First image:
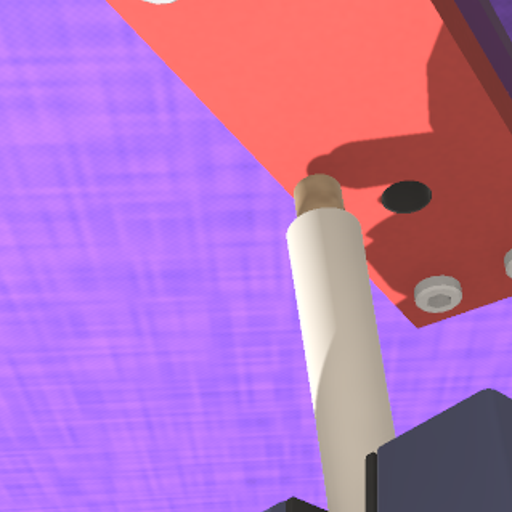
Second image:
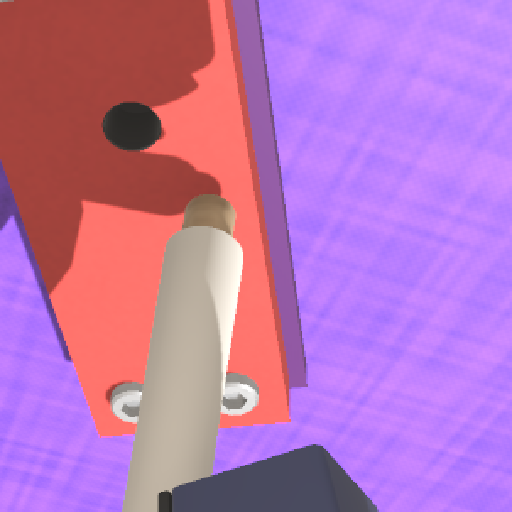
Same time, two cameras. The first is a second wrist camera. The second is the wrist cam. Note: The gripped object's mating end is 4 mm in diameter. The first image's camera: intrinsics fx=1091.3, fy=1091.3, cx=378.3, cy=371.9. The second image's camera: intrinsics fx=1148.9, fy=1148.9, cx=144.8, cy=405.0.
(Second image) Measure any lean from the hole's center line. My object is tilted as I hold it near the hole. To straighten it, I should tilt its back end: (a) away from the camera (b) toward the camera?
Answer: b
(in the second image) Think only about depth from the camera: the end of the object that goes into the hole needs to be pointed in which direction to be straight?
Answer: Away from the camera
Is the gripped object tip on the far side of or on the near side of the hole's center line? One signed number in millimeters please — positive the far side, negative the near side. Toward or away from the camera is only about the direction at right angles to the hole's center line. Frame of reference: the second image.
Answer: 6
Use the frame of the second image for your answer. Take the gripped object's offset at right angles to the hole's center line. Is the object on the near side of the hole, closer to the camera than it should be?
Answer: No
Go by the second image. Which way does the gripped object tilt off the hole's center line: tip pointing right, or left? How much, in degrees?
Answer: 4 degrees right
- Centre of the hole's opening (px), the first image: (406, 197)
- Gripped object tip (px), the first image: (317, 190)
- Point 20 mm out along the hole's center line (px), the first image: (431, 395)
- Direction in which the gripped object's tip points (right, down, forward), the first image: [-0.15, -0.82, 0.56]
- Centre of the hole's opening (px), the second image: (132, 127)
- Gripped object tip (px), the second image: (210, 212)
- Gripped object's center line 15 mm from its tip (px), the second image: (188, 356)
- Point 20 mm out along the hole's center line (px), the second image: (111, 312)
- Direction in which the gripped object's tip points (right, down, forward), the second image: [0.14, -0.78, 0.60]
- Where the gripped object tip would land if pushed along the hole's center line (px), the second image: (211, 195)
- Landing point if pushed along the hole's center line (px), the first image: (315, 170)
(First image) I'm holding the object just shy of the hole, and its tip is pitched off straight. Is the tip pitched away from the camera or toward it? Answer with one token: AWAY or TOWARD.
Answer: AWAY
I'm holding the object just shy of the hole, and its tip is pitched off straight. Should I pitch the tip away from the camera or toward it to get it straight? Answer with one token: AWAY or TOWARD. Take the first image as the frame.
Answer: TOWARD
